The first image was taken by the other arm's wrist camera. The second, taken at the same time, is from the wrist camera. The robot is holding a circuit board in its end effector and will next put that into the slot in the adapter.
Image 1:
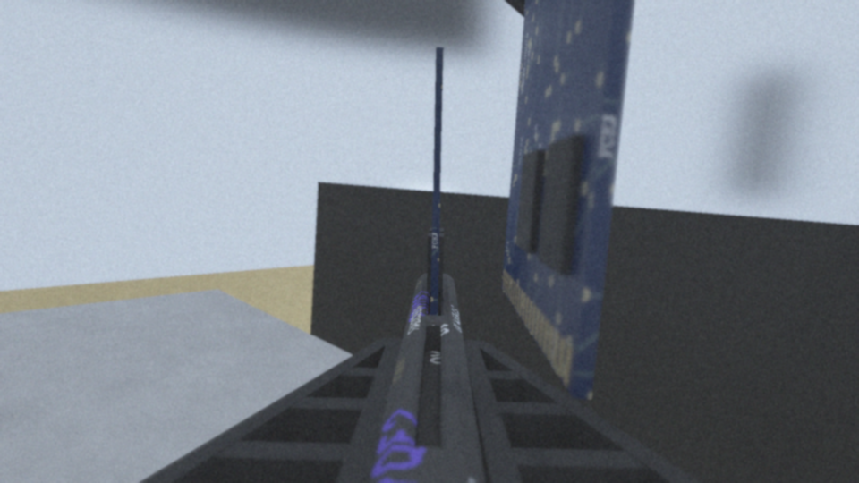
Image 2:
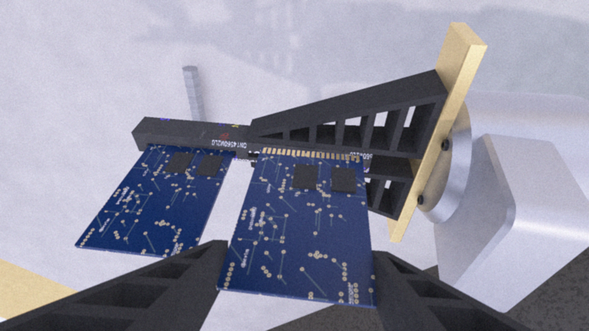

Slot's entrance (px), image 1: (431, 364)
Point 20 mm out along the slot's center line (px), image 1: (434, 235)
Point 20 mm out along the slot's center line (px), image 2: (287, 191)
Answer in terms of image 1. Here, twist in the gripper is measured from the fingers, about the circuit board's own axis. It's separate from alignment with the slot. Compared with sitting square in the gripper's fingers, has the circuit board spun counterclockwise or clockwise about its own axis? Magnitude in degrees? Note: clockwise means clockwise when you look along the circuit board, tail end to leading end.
Counterclockwise, 0.2°
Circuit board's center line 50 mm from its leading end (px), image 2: (299, 258)
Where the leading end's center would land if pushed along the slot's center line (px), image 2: (312, 139)
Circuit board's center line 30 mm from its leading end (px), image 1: (551, 91)
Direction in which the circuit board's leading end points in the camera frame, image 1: [-0.06, 0.99, 0.12]
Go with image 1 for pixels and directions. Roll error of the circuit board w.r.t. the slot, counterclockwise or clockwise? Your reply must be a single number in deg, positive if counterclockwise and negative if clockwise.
0.2
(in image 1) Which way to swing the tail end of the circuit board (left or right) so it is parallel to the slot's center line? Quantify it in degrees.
Left, 2.4°
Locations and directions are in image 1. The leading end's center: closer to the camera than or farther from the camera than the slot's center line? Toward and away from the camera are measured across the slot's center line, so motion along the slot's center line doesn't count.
Closer
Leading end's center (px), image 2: (311, 152)
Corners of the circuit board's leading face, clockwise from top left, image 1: (501, 290), (510, 290), (590, 400), (571, 398)
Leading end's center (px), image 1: (530, 325)
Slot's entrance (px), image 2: (292, 159)
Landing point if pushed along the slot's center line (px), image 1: (527, 391)
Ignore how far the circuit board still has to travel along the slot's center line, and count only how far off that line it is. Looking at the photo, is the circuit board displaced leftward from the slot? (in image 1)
No
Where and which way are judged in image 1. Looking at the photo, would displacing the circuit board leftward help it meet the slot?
Yes
